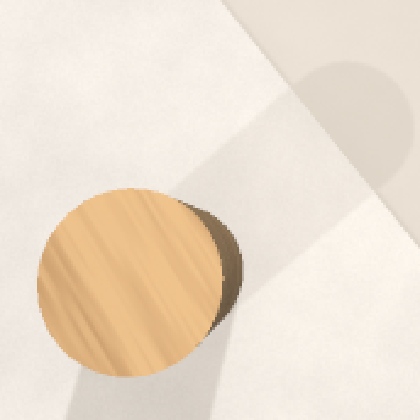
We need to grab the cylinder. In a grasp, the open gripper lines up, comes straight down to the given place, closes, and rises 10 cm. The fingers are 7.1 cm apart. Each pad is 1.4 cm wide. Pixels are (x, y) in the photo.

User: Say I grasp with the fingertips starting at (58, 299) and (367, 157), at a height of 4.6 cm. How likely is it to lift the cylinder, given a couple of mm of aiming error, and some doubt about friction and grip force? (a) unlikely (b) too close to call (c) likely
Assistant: b
